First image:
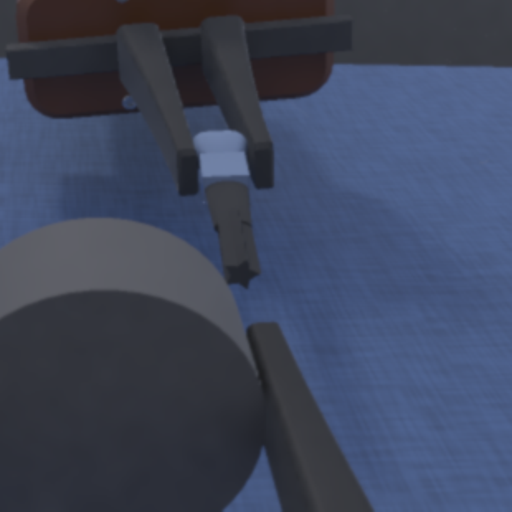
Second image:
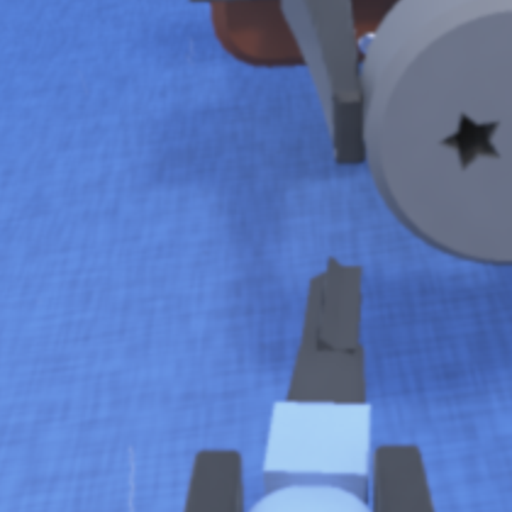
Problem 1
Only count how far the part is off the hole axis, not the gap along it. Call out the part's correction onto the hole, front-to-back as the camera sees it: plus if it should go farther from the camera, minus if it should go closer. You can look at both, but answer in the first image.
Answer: -10.9 mm
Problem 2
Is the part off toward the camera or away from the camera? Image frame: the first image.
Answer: away from the camera
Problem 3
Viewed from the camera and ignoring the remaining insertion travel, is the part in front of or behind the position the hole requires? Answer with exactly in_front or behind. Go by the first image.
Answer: behind
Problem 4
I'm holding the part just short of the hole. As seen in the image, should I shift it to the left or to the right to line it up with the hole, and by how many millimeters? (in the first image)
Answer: To the left, 18.8 mm
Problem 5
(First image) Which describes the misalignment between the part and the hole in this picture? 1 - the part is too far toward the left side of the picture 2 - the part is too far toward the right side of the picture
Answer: 2
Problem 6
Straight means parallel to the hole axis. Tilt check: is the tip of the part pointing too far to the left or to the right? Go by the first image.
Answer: left
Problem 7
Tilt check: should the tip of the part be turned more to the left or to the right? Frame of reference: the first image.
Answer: right
